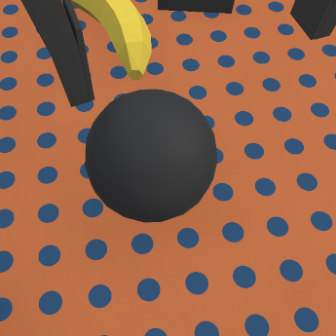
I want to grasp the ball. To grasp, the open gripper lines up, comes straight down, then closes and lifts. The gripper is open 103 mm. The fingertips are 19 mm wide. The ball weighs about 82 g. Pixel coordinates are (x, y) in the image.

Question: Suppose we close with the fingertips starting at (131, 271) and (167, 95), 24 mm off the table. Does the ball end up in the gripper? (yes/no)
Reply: yes
